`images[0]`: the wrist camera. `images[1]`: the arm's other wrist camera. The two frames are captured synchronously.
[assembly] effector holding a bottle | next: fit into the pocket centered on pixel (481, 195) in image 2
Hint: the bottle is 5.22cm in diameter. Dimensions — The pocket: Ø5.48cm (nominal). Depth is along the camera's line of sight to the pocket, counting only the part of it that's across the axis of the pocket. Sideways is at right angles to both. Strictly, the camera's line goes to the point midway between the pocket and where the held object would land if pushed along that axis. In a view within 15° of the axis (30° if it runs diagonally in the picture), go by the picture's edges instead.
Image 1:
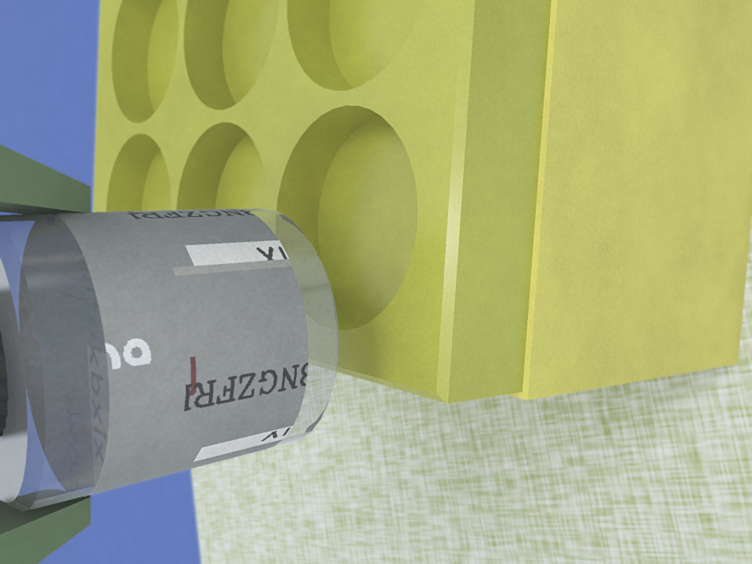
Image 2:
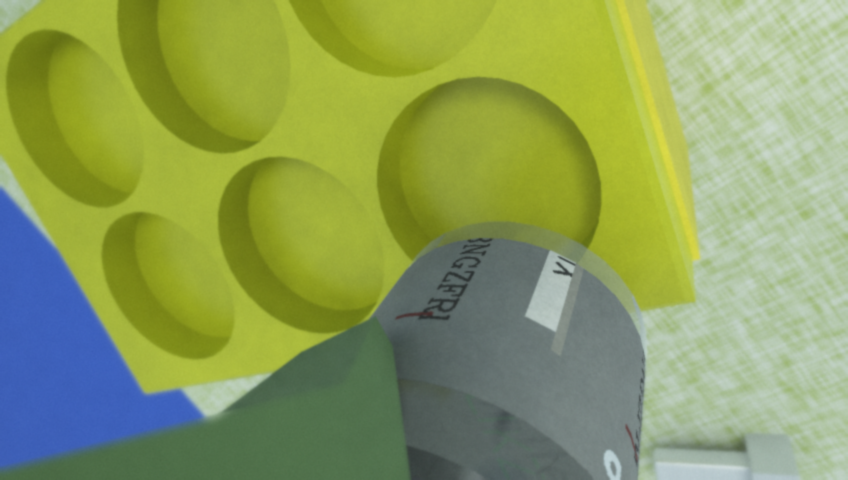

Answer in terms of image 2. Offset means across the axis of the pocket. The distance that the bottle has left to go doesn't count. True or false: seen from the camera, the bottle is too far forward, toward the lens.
False

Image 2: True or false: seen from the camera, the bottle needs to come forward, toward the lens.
True

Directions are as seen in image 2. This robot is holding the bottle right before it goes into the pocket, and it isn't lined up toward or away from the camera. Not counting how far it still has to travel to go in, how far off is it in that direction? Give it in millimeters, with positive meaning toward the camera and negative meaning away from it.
-12.6 mm

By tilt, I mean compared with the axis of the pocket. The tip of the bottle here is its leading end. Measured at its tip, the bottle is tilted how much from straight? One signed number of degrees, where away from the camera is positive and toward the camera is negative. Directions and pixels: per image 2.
-5°

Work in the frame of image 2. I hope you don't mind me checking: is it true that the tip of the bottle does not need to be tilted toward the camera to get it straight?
Yes

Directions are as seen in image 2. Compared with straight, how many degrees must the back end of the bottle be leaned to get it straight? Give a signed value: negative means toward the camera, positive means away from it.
-5°

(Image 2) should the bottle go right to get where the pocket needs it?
no

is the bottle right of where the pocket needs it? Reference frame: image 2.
yes
